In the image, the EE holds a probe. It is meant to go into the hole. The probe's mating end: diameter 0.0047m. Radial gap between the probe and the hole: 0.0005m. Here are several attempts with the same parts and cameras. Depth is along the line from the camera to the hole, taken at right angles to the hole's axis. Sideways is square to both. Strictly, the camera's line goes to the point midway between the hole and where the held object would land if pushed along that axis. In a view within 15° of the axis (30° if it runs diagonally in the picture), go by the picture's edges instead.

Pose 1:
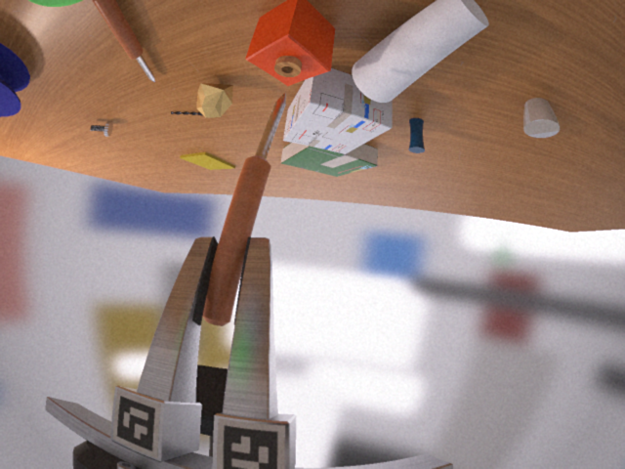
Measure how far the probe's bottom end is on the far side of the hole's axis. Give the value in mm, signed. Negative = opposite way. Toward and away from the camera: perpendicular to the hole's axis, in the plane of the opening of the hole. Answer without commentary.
4.1
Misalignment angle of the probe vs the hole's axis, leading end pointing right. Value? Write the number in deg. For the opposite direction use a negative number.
8.5
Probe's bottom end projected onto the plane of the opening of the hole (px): (288, 74)

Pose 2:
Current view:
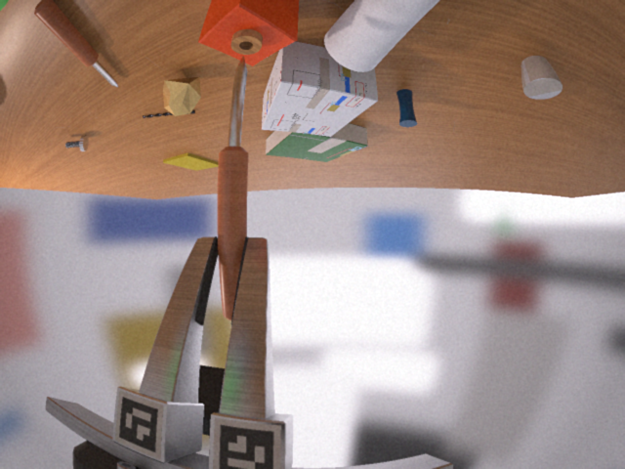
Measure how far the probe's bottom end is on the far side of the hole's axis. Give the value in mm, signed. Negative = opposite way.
-1.2
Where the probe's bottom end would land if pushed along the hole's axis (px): (245, 43)

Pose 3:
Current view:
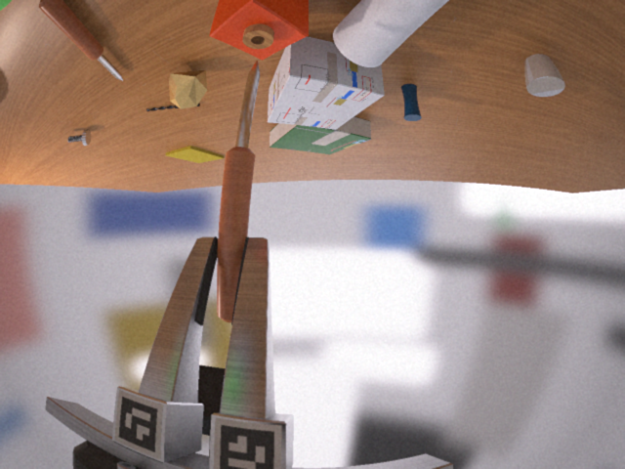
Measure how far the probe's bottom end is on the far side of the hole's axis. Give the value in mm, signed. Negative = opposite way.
2.1
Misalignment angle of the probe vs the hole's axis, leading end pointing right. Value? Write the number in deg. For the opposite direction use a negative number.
5.0
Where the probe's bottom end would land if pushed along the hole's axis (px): (259, 43)

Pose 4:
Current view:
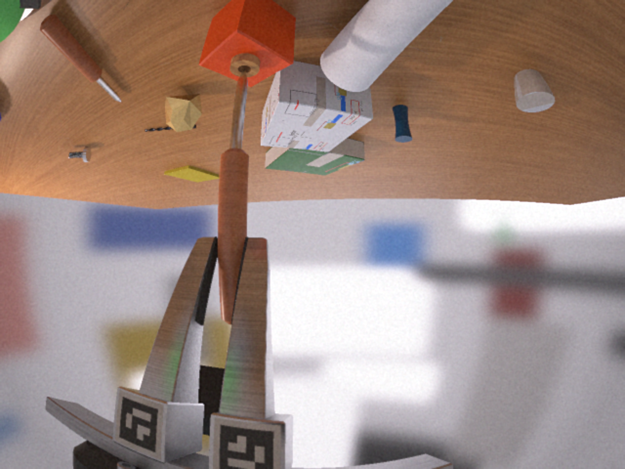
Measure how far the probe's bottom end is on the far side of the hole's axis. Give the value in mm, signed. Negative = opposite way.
0.0
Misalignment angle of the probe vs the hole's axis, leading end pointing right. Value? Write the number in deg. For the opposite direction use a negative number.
0.0
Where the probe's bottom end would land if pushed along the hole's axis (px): (244, 69)

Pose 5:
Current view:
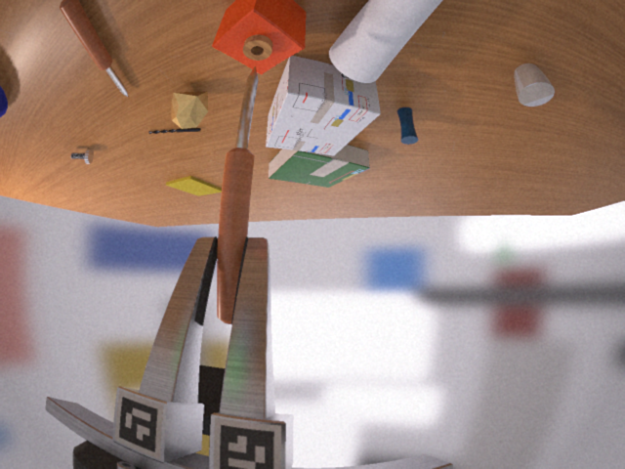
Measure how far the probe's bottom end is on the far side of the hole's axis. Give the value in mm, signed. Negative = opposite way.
1.2
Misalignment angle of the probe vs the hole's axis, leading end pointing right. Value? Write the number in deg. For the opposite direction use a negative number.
1.7
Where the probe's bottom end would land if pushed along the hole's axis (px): (257, 52)

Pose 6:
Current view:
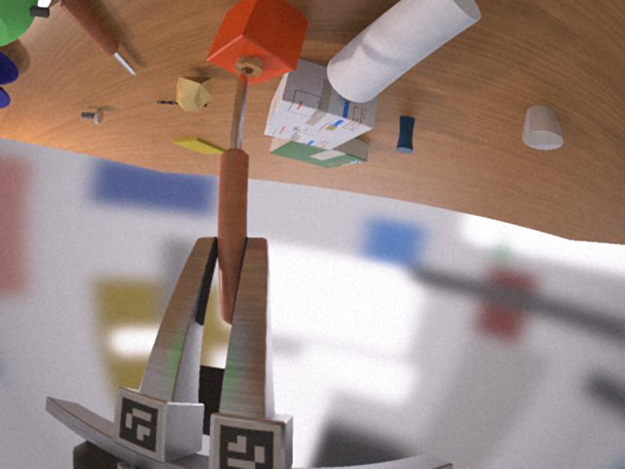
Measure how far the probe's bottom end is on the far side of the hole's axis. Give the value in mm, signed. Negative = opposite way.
-3.1
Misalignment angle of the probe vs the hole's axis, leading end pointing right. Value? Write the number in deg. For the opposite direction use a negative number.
-7.2
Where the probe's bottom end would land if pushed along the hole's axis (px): (245, 66)

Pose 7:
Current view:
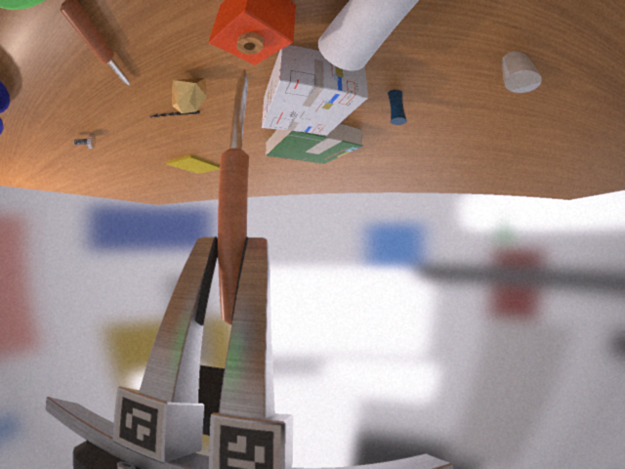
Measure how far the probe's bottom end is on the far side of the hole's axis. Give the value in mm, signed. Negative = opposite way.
-4.8
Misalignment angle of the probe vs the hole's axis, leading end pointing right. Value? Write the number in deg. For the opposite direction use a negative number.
0.0
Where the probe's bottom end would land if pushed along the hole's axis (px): (249, 39)

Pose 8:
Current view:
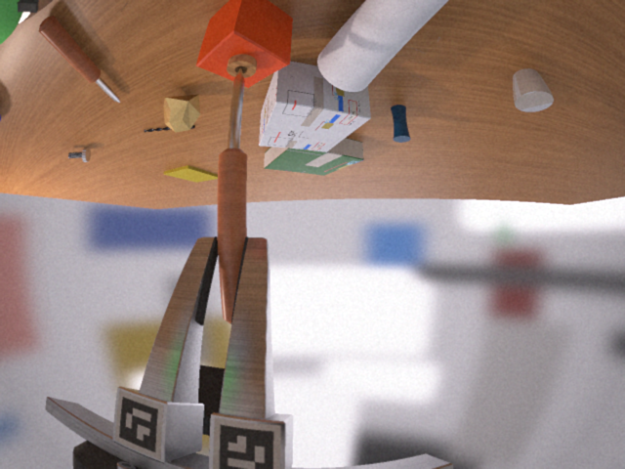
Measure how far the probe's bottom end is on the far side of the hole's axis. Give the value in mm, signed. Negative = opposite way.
-1.5
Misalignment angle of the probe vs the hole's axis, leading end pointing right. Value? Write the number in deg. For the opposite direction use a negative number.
-1.3
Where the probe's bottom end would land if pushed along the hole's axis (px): (240, 67)
